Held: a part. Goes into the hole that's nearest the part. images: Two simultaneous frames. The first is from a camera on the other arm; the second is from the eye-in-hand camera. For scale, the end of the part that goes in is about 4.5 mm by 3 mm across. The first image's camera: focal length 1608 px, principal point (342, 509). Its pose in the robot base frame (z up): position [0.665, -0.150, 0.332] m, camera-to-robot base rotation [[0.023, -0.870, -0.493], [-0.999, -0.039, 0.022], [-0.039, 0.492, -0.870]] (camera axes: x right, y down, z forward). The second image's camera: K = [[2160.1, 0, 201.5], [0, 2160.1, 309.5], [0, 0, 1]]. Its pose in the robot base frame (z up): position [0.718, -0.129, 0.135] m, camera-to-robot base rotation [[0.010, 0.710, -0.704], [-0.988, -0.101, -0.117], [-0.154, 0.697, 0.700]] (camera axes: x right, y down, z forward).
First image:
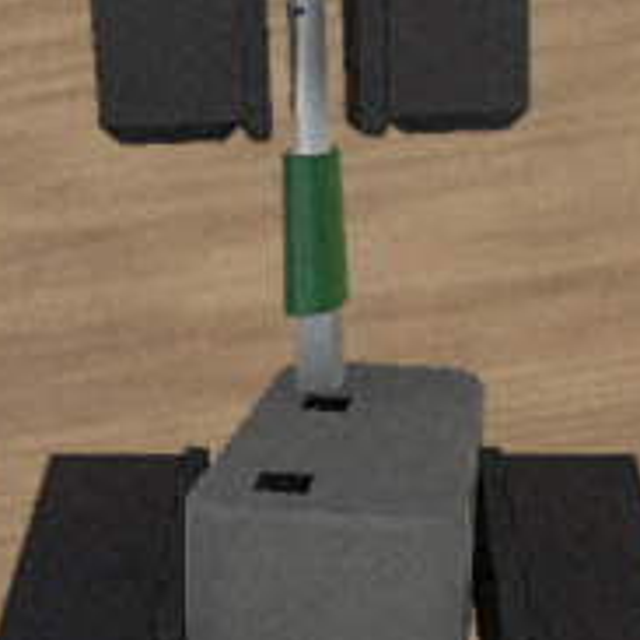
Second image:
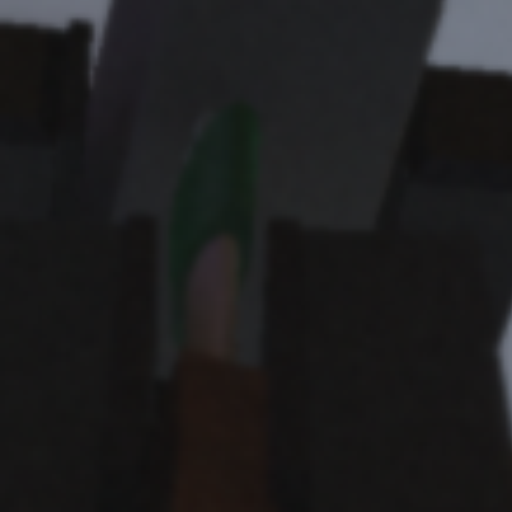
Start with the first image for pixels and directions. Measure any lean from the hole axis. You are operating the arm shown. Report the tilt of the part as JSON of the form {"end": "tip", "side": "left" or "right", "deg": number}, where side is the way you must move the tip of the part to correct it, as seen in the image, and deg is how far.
{"end": "tip", "side": "left", "deg": 4}
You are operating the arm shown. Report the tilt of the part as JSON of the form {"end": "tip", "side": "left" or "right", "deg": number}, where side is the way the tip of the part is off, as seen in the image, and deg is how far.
{"end": "tip", "side": "right", "deg": 4}
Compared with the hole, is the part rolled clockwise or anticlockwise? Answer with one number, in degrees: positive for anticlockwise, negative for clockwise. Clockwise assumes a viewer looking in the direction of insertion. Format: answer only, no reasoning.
-4
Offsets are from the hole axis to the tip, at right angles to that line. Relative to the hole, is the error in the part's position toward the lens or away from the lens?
Away from the lens
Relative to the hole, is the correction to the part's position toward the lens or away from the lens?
Toward the lens
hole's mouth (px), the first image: (326, 403)
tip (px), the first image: (320, 387)
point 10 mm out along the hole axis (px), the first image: (330, 268)
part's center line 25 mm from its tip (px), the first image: (307, 38)
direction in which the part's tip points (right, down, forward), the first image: [0.03, 0.96, 0.29]
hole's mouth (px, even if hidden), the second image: (221, 145)
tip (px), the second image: (215, 138)
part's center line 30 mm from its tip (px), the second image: (207, 408)
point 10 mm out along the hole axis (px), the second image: (229, 225)
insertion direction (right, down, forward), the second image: [-0.04, -0.55, 0.84]
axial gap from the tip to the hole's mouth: 1.0 mm
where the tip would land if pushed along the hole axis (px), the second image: (214, 131)
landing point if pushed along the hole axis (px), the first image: (319, 400)
